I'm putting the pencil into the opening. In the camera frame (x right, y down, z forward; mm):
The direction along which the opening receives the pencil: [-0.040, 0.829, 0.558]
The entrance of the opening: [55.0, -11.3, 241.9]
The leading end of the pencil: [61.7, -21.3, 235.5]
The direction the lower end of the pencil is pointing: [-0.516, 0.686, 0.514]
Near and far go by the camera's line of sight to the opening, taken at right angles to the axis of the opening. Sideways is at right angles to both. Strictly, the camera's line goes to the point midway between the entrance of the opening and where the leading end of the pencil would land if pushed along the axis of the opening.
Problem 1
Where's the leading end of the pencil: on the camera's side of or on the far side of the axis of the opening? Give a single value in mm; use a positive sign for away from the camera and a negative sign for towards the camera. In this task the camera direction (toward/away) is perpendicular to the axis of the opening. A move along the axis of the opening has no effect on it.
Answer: +2.1

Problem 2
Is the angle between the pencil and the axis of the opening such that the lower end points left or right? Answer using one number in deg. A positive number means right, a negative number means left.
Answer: -28.2

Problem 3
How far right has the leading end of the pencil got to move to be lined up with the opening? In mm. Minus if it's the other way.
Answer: -5.9
